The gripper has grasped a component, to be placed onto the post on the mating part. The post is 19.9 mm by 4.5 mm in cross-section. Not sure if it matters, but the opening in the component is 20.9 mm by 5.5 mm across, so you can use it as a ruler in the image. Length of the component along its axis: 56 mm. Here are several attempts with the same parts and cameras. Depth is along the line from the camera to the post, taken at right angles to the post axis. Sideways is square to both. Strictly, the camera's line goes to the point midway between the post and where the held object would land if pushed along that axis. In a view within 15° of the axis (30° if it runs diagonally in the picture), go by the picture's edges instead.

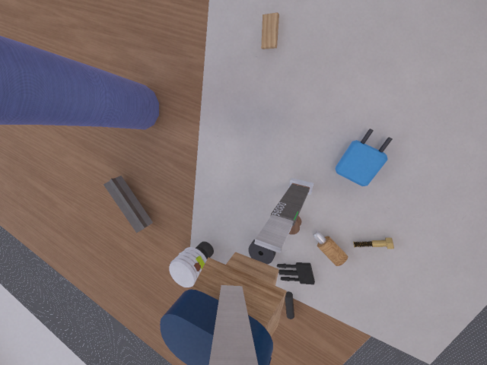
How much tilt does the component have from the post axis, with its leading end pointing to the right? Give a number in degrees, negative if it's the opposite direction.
0
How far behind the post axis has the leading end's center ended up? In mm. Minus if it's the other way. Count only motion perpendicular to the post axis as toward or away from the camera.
0
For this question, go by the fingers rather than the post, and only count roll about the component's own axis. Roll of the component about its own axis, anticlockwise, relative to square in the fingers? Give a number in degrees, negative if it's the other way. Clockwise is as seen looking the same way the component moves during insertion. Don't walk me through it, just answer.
0
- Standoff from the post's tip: 25 mm

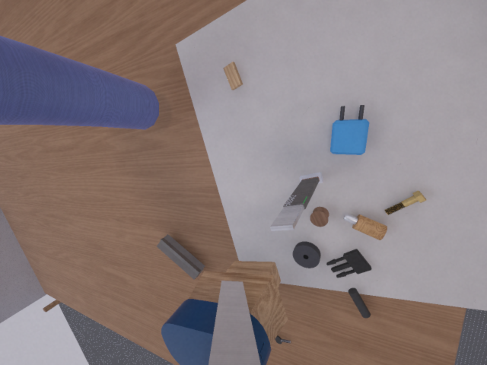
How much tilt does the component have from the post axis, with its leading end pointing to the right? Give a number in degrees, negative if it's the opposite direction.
0
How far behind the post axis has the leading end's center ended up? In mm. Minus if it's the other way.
0
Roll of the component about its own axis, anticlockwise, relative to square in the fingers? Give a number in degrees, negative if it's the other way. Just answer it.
26
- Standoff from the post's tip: 54 mm

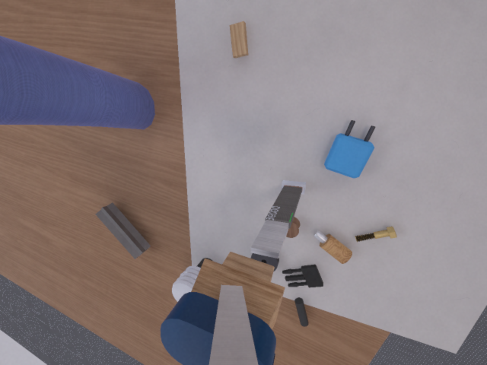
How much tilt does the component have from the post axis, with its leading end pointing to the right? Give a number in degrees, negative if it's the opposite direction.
-2
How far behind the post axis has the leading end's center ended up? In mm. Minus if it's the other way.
2
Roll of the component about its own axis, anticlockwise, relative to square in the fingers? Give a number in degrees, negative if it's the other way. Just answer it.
-1
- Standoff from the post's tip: 17 mm

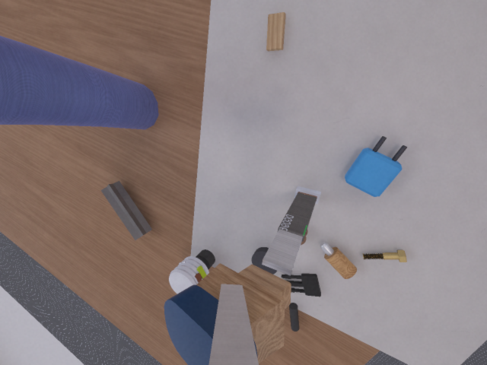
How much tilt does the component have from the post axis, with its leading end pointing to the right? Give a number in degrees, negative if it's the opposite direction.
20
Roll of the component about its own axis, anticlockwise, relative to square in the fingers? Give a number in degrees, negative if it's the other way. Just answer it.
13
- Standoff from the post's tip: 14 mm

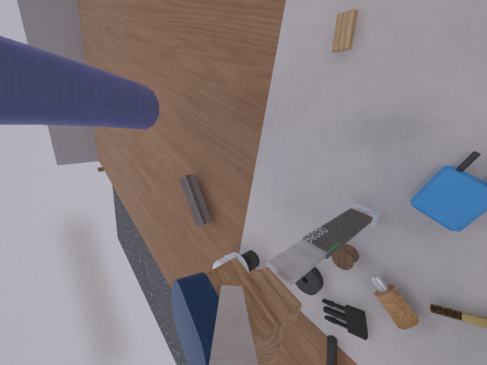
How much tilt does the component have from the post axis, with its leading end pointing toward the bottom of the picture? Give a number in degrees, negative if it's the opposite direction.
12
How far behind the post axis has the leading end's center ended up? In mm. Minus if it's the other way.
-3
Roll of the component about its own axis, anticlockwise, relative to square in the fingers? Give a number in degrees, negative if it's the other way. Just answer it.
0
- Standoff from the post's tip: 9 mm

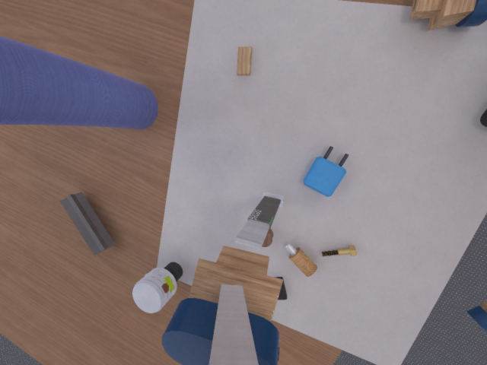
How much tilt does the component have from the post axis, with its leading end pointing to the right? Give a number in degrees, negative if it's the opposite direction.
-9
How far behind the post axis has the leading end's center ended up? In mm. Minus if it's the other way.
-4
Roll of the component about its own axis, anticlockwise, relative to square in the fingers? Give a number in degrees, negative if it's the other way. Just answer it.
-1
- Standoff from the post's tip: 25 mm

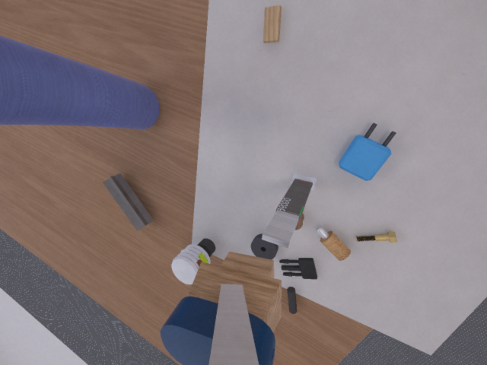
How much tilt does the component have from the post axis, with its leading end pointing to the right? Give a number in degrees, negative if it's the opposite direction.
-4
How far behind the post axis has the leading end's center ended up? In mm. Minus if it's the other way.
3
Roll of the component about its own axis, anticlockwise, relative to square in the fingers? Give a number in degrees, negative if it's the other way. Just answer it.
9
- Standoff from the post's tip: 28 mm

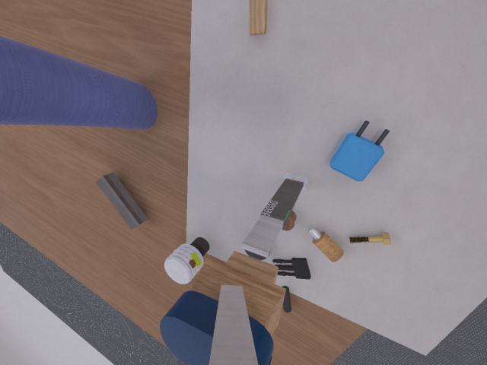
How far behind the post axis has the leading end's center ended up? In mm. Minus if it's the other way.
-3
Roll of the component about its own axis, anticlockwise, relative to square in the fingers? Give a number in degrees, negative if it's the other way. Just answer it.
1
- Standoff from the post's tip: 15 mm
